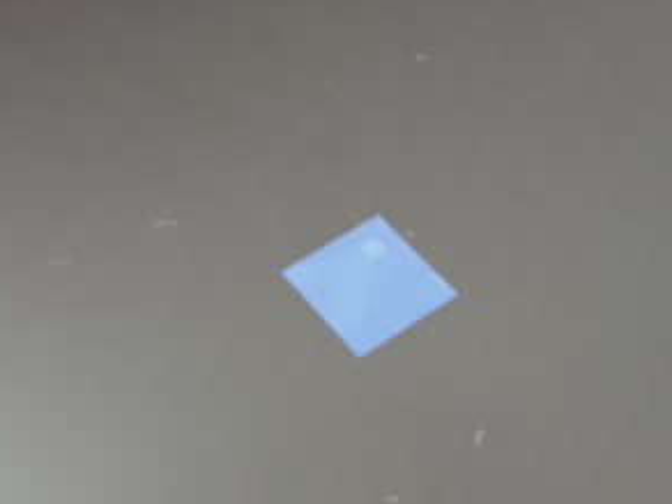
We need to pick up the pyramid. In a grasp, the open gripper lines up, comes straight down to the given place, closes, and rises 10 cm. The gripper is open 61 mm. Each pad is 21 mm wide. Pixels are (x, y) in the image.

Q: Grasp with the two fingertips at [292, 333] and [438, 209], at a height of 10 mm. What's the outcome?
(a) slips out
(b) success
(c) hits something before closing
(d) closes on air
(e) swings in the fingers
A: a
